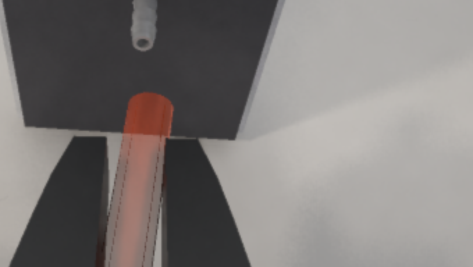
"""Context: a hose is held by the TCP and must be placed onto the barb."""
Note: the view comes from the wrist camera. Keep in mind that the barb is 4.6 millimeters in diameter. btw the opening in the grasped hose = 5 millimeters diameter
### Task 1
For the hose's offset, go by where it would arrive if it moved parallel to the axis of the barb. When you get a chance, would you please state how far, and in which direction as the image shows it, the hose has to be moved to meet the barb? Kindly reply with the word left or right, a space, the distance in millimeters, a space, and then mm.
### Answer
left 2 mm
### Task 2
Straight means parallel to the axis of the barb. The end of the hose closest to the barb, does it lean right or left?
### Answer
It leans right.
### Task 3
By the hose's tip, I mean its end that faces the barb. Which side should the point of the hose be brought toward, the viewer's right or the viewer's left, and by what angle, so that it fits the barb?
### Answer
The viewer's left, 5°
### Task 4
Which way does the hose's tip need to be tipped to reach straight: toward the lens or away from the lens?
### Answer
Away from the lens, by 2°.
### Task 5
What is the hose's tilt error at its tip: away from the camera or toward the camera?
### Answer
The tip is off by 2° toward the camera.
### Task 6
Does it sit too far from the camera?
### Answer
Yes.
